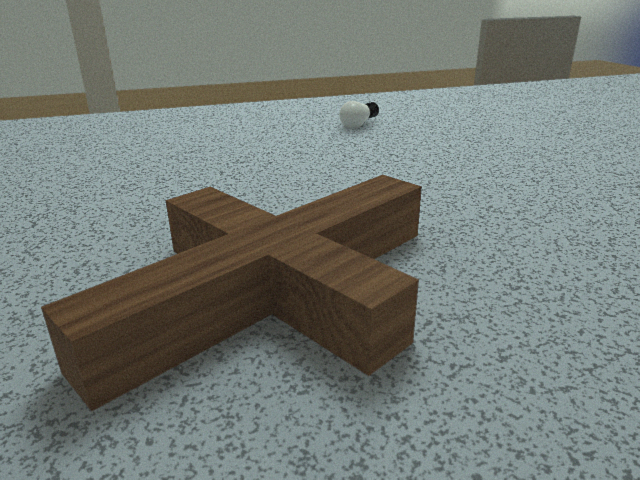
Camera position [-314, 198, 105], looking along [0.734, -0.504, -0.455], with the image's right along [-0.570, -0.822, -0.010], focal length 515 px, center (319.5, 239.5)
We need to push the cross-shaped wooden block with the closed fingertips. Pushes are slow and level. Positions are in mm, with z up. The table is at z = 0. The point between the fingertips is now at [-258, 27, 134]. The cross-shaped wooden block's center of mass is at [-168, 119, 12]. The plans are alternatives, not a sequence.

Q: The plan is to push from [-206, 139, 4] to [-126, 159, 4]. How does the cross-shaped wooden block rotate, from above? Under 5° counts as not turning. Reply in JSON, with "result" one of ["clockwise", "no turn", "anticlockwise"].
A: {"result": "clockwise"}

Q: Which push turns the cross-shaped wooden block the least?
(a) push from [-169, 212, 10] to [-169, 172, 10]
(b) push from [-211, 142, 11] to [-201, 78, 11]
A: (a)
